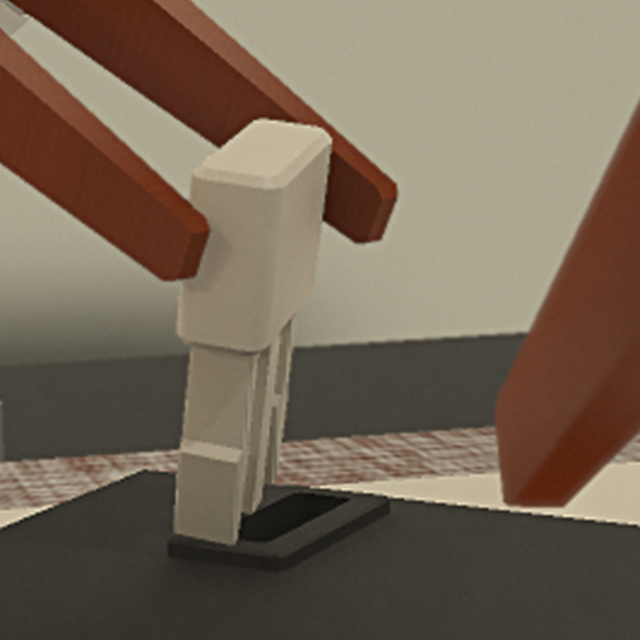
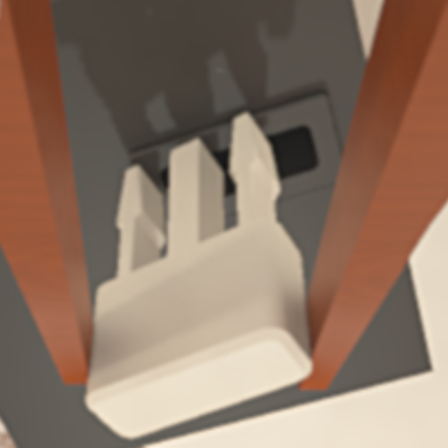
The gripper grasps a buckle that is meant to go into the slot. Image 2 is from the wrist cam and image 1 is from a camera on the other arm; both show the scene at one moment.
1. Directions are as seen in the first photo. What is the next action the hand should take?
Swing the buckle's rear end 7° left and 11° farther from the camera, pivoting on its leading end. Roll it 13° clockwise, as seen from its rear end. Move the buckle 7 mm right and 3 mm farther from the camera. Then slide it straight in.
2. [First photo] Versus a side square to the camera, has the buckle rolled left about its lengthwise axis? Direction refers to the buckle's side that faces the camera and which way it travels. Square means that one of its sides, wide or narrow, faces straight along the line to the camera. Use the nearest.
Yes
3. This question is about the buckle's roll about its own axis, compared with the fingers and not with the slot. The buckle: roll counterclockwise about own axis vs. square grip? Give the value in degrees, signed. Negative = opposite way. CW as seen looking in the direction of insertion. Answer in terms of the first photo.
32
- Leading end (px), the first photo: (226, 504)
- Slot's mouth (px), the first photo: (282, 516)
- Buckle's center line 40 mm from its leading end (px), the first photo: (261, 181)
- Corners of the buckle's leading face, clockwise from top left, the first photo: (220, 466), (277, 478), (233, 545), (171, 532)
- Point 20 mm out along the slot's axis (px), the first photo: (280, 352)
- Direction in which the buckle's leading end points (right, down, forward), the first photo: [-0.05, 0.93, 0.36]
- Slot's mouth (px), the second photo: (239, 168)
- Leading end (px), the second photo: (196, 159)
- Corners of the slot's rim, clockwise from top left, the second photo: (157, 169), (309, 122), (321, 168), (173, 212)
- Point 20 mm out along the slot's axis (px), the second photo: (251, 235)
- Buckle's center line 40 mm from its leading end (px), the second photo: (196, 366)
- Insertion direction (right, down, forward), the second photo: [-0.02, -0.58, 0.81]
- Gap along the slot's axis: 2 mm
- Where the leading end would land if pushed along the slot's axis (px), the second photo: (196, 153)
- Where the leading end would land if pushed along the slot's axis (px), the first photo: (226, 522)
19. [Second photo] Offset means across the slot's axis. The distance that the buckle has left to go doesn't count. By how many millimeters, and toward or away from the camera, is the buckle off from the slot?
4 mm toward the camera.
